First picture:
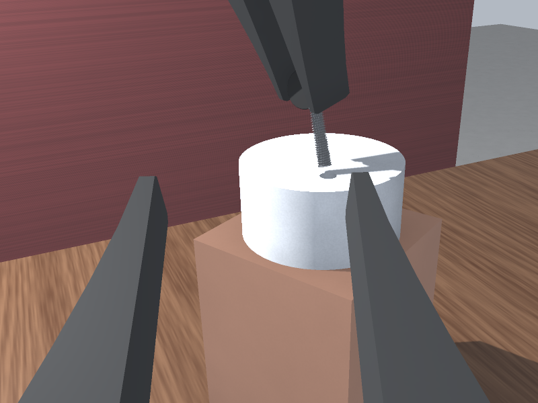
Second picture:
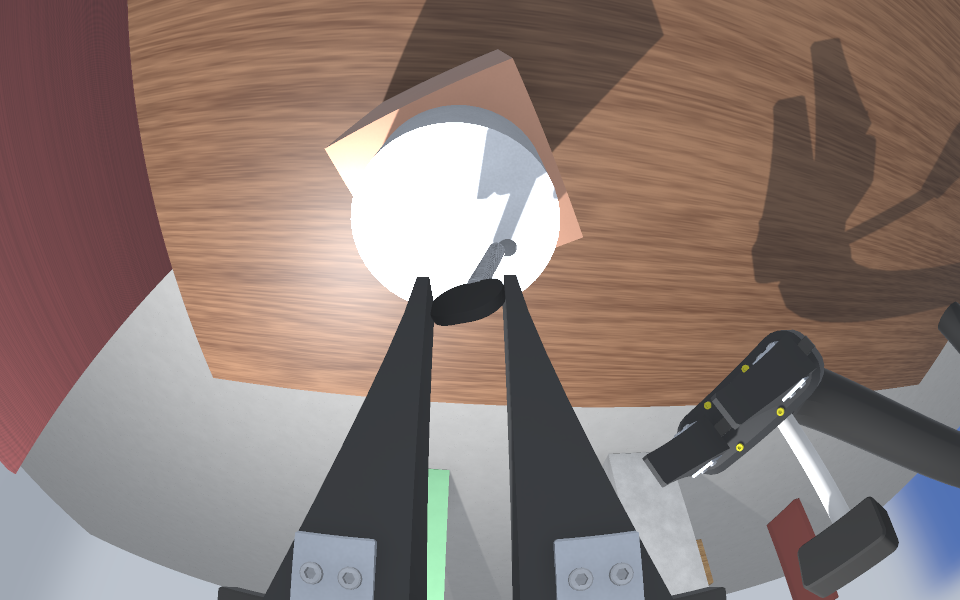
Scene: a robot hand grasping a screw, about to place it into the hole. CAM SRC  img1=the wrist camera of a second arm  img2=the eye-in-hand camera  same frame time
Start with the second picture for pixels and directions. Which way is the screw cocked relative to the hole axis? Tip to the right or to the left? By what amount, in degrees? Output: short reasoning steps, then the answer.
Tip at x=497, y=249
30 mm back along its center line: x=469, y=297
If it were straight, that would be at x=501, y=300
The difference has a component of 31.5 px to the left
At about 3.51 px/mm, that's 31.5 / 3.51 = 9.0 mm
Its back end leans asin(9.0 / 30) = 17° that way, so its tip points to the right
Answer: 17 deg right
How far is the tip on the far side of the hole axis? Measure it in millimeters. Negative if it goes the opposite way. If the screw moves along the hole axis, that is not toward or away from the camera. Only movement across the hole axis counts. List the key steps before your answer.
The second picture: tip at x=497, y=249, hole at x=507, y=247
The first picture: tip at x=324, y=166, hole at x=328, y=175
Let g be the gap along the axis, d the offset away from the second picture's camera, and s the offset to the right in the second picture
s ≈ -3.5 mm
In the second picture it looks 0.3 mm out along the axis: 0.48 g + 0.88 d + 0.02 s = 0.3
In the first picture it looks 3.9 mm out along the axis: 0.93 g - 0.24 d - 0.29 s = 3.9
Solving: g = 2.8 mm, d = -1.1 mm
Answer: -1.1
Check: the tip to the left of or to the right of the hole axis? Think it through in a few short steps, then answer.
Tip at x=497, y=249, hole at x=507, y=247
Gap along the axis ≈ 2.8 mm
Pushed straight in, it lands at x=496, y=246
Its miss has a component of 10.0 px to the left
Scale that way ≈ 2.86 px/mm
Offset = 10.0 / 2.86 = 3.5 mm
Answer: Left
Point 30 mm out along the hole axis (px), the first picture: x=329, y=103
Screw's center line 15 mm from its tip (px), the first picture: x=319, y=129
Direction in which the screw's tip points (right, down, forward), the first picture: [0.17, 0.97, 0.16]
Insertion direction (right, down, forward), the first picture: [0.03, 0.91, 0.42]
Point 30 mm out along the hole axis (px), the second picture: x=513, y=296
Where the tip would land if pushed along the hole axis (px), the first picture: x=324, y=172
